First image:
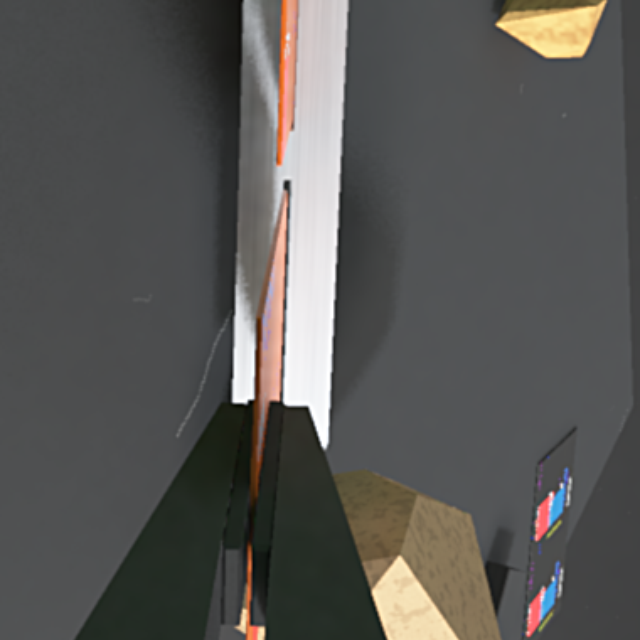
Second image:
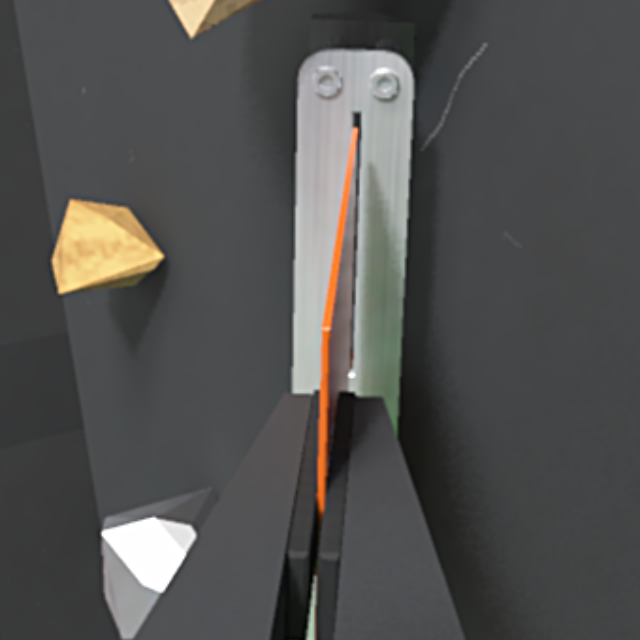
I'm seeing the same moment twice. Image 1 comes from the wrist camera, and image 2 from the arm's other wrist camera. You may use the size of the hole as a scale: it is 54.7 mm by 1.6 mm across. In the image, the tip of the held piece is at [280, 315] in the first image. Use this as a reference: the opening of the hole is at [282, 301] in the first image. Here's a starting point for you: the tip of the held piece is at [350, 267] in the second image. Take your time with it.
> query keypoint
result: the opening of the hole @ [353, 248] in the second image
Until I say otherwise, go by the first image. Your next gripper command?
It's lined up and straight, so guide it straight in.
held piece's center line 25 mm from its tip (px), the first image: [275, 355]
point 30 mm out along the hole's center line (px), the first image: [276, 346]
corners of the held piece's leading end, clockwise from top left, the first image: [282, 196], [287, 196], [278, 428], [274, 428]
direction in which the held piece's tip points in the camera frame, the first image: [0.00, -0.19, 0.98]
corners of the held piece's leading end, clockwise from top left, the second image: [352, 135], [357, 135], [349, 389], [344, 389]
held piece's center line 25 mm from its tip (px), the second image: [344, 322]
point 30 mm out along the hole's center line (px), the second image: [345, 310]
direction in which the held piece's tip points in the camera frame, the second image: [0.00, -0.29, 0.96]
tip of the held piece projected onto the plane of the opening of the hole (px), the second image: [353, 248]
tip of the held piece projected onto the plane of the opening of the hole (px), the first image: [282, 301]
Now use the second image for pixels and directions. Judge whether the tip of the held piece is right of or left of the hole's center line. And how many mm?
0 mm
